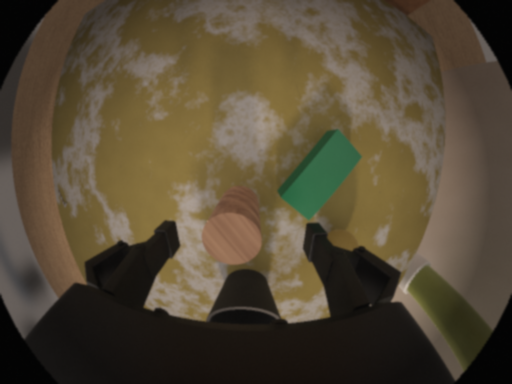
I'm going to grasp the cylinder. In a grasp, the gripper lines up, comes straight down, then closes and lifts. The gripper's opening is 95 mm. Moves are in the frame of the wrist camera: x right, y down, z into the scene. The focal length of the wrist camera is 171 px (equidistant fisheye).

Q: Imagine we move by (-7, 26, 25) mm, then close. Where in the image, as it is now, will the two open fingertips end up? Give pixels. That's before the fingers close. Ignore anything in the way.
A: (185, 253) and (288, 256)

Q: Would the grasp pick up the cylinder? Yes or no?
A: No

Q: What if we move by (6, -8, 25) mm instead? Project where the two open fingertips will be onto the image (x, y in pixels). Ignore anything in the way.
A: (196, 219) and (303, 220)

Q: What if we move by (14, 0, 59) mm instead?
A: (213, 222) and (301, 222)

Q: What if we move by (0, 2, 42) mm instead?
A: (196, 226) and (292, 227)
